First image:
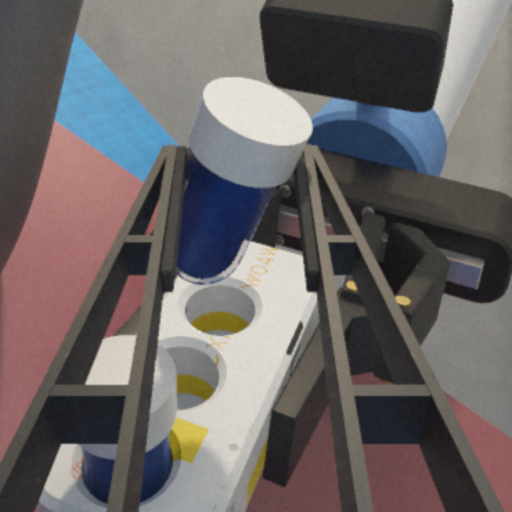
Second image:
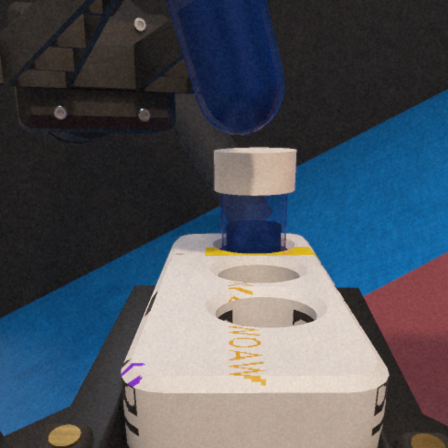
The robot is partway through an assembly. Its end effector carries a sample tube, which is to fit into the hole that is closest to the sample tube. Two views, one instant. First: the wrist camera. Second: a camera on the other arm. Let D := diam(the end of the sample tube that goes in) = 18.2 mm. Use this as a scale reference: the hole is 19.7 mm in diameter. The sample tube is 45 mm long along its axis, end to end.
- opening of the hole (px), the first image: [179, 371]
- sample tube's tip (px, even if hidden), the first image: [192, 270]
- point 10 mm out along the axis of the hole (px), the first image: [178, 342]
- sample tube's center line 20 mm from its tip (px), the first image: [219, 205]
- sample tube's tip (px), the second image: [251, 131]
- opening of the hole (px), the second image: [258, 268]
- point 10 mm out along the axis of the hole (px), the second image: [259, 226]
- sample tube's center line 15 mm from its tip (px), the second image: [230, 55]
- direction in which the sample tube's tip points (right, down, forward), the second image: [0.30, 0.86, 0.40]
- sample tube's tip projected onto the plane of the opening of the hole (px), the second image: [249, 272]
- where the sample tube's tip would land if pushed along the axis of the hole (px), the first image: [192, 365]
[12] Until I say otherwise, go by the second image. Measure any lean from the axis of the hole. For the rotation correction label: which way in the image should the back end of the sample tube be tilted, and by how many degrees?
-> Right, 16.8°
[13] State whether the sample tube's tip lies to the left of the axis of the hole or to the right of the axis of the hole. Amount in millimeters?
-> 2.1 mm left
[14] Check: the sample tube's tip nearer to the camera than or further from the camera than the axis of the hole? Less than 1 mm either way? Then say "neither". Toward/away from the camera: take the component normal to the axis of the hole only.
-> nearer
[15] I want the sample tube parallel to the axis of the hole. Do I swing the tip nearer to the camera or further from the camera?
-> nearer
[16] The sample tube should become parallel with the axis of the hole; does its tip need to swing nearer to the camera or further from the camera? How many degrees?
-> 3.4 degrees nearer
